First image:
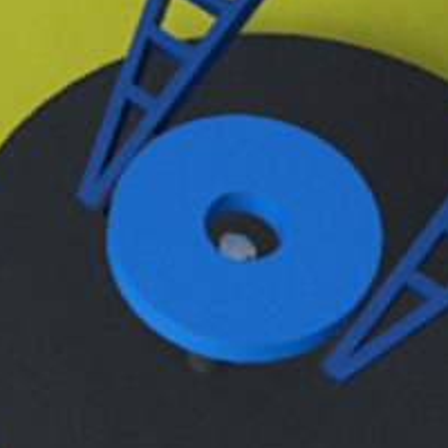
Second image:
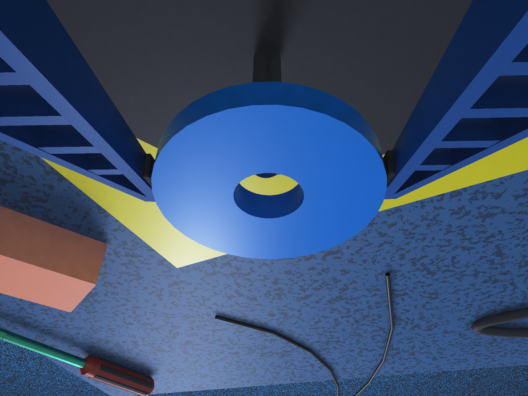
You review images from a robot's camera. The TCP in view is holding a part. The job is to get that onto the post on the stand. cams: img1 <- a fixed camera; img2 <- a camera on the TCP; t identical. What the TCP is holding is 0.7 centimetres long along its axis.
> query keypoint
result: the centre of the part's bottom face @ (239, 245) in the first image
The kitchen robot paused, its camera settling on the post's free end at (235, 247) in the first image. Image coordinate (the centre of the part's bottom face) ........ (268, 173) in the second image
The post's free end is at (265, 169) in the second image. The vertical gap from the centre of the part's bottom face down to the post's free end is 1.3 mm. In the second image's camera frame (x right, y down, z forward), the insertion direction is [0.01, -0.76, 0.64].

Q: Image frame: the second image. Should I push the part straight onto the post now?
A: Yes. It's lined up and straight, so guide it straight on.
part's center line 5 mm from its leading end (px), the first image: (243, 230)
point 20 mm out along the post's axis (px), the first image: (251, 186)
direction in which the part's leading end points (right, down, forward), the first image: [0.01, 0.48, 0.88]
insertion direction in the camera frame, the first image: [0.01, 0.48, 0.88]
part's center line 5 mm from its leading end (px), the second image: (268, 190)
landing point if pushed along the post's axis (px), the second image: (268, 168)
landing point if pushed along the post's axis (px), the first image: (238, 249)
